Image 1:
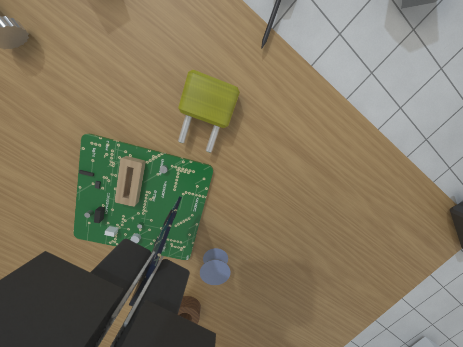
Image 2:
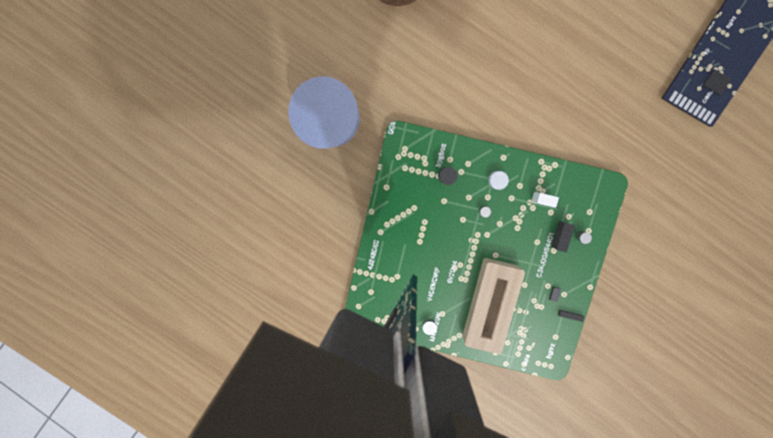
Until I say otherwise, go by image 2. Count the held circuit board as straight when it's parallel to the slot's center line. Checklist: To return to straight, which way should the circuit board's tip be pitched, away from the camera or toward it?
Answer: The tip should be pitched 1.8° toward the camera.

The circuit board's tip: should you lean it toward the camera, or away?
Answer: toward

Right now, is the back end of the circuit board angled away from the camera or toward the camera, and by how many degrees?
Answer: Toward the camera, 1.8 degrees

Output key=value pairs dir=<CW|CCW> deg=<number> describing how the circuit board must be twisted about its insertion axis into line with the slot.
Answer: dir=CCW deg=15.0

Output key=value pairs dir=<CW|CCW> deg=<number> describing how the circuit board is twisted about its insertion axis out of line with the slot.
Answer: dir=CW deg=15.0

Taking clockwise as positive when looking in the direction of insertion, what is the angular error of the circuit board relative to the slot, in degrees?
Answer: 15.0°

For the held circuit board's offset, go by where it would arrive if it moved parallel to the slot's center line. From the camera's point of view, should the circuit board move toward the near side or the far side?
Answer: Toward the far side.

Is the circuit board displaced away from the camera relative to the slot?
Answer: No

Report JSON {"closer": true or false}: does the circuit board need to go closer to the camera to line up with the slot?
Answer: {"closer": false}

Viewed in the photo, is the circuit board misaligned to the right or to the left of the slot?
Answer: Left
